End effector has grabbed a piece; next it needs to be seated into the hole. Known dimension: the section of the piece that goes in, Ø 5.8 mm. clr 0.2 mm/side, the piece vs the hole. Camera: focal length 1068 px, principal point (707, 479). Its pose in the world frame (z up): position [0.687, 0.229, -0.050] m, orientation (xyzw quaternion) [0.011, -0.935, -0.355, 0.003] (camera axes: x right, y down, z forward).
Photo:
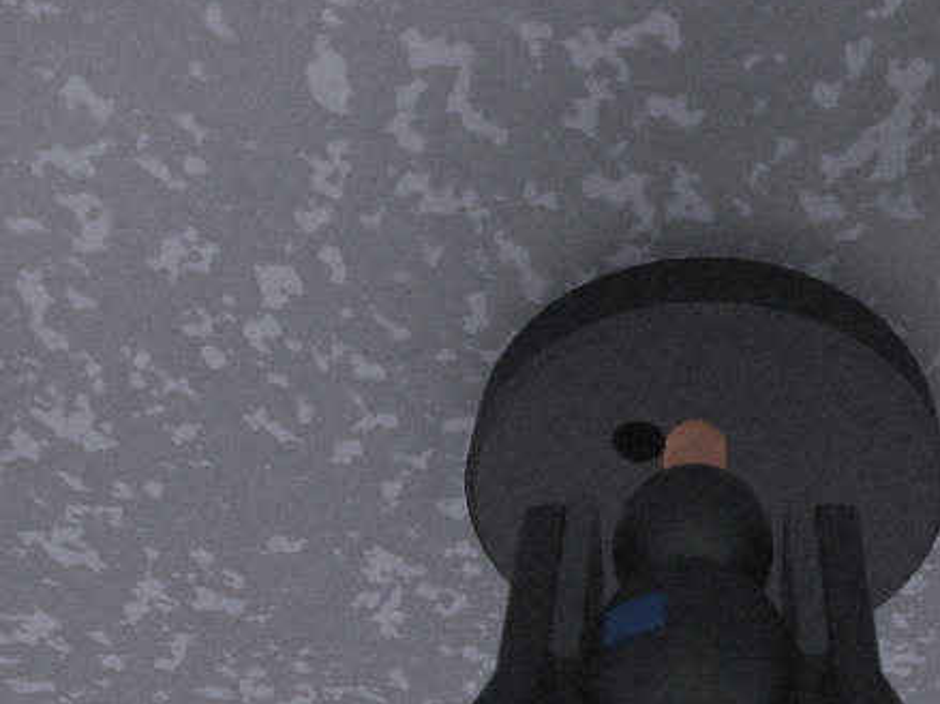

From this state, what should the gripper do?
Swing the piece's tail end 4° farther from the camera, pivoting on its leading end. Shift the piece 0.61 cm left and 1.34 cm farther from the camera. Then slide it straight in.

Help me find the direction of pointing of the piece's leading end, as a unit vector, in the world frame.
[-0.01, 0.08, -1.00]

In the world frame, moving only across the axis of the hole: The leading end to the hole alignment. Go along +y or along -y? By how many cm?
+y, 1.31 cm

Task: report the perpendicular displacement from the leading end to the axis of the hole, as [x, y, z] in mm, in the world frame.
[6.6, 13.1, 0.0]

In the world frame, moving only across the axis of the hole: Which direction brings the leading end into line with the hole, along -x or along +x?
+x

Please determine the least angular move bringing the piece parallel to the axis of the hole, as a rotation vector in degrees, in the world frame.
[-4, 0, 0]

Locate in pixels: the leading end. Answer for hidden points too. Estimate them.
(696, 435)

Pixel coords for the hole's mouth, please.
(638, 443)

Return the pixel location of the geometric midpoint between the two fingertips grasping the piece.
(692, 537)

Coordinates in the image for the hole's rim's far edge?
(638, 462)

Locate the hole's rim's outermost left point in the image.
(612, 441)

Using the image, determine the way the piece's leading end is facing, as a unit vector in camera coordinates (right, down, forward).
[0.01, -0.61, 0.80]

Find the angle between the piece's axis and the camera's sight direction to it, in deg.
35°

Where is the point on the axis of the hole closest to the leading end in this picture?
(632, 529)

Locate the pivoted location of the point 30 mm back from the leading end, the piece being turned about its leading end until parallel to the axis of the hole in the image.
(692, 679)

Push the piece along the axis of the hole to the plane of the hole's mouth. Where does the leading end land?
(697, 351)
